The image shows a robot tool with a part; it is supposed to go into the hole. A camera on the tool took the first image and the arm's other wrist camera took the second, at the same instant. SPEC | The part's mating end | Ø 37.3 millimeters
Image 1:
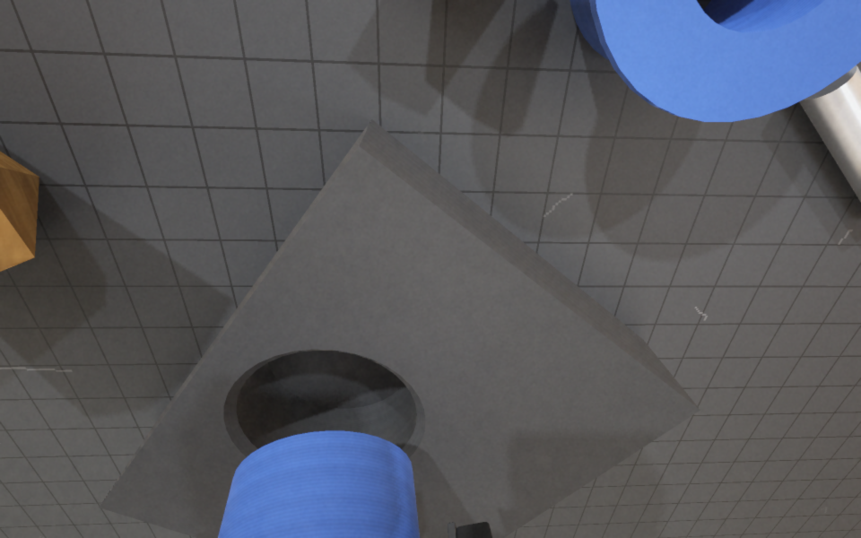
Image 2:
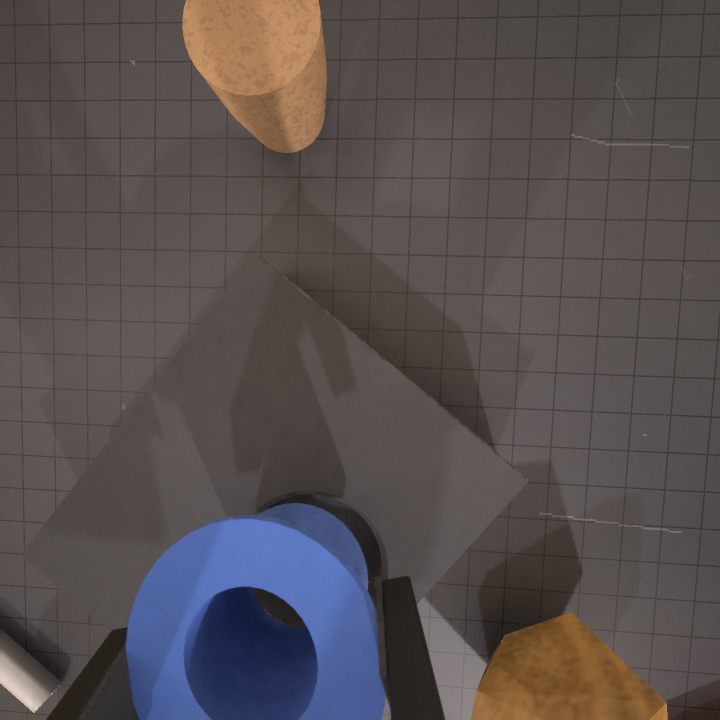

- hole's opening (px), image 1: (327, 425)
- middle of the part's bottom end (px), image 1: (326, 481)
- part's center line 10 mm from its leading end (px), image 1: (323, 532)
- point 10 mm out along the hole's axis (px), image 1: (319, 464)
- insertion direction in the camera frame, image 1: [-0.05, -0.49, 0.87]
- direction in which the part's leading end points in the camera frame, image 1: [-0.14, -0.58, 0.80]
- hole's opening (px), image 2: (310, 567)
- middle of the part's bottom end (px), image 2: (297, 575)
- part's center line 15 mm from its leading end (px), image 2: (275, 614)
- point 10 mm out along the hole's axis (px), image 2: (302, 592)
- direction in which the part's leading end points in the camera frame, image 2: [0.14, 0.06, 0.99]
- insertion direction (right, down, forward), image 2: [0.05, -0.05, 1.00]
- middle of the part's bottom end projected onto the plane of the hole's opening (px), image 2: (306, 551)
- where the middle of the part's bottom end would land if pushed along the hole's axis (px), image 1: (334, 439)
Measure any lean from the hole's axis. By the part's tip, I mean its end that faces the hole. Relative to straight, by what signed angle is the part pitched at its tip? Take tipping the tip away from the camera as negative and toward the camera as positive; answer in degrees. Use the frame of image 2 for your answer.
-5°
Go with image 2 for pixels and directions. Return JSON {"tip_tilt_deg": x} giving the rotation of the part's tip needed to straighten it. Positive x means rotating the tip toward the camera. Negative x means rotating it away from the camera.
{"tip_tilt_deg": 5}
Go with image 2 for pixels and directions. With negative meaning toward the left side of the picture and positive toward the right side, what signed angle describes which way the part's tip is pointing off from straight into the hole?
+7°
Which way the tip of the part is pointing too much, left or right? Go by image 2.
It points too much to the right.
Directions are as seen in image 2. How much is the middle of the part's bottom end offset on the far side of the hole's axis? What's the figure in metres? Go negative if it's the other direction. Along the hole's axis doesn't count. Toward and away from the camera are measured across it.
-0.0042
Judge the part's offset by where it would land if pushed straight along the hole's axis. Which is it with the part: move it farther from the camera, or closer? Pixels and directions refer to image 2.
Move it farther from the camera, 4.2 mm.
